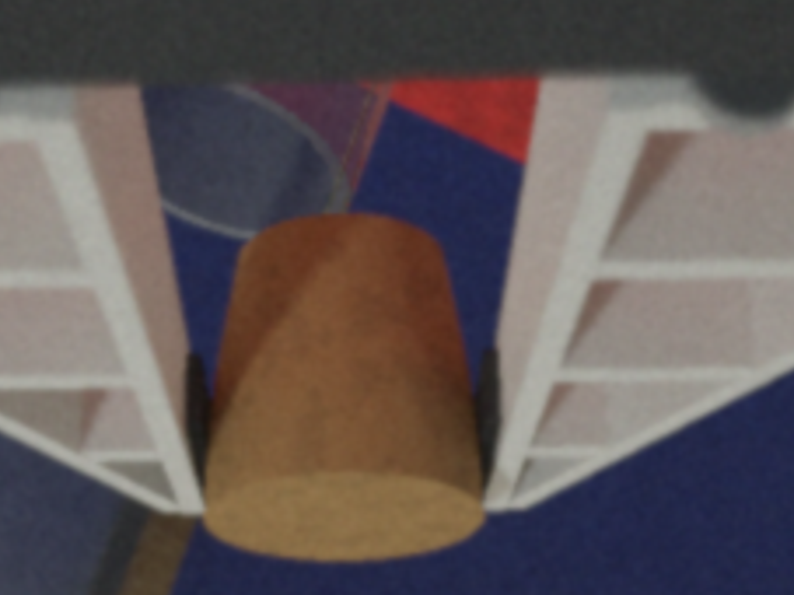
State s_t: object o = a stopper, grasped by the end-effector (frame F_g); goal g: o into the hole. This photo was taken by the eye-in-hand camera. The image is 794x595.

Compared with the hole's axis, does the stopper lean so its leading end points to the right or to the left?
left
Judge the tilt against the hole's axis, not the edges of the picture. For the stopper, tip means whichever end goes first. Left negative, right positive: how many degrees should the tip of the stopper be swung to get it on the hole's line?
19°
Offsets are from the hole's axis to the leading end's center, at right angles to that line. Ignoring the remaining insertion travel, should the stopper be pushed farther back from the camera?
Yes.
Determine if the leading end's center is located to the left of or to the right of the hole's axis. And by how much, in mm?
13.3 mm right
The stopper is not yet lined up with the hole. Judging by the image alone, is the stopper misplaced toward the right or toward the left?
Toward the right
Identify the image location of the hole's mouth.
(216, 159)
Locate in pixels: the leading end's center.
(341, 262)
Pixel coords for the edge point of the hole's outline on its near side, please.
(235, 93)
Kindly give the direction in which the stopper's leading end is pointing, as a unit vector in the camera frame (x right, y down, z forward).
[0.00, -0.95, 0.31]
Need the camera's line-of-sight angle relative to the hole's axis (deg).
59
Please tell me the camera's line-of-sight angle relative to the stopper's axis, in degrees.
63
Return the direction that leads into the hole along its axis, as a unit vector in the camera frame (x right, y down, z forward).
[0.32, -0.88, 0.34]
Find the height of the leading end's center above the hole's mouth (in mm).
6.9
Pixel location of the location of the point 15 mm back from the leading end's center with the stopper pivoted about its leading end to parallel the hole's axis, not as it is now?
(285, 415)
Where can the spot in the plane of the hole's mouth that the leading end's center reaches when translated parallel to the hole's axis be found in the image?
(365, 196)
